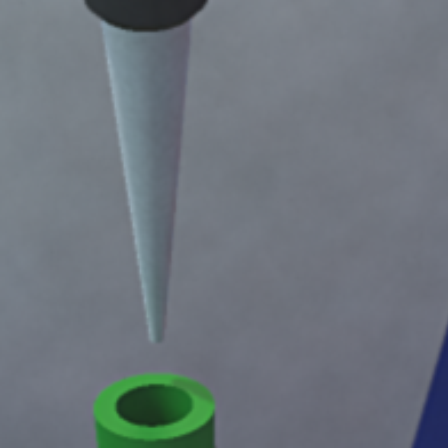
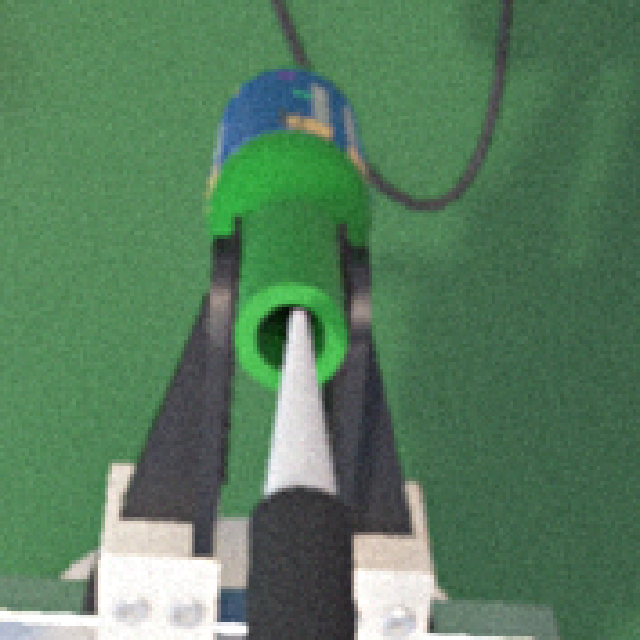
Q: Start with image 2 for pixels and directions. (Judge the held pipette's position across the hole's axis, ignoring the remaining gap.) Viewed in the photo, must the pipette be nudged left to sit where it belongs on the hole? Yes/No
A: Yes

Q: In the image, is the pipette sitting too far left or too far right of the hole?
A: Right

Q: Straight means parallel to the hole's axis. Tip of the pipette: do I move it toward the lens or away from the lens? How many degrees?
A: Away from the lens, 13.7°

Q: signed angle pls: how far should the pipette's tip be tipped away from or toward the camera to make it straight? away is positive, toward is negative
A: +13.7°

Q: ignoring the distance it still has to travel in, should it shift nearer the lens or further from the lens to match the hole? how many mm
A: further from the lens, 4.7 mm
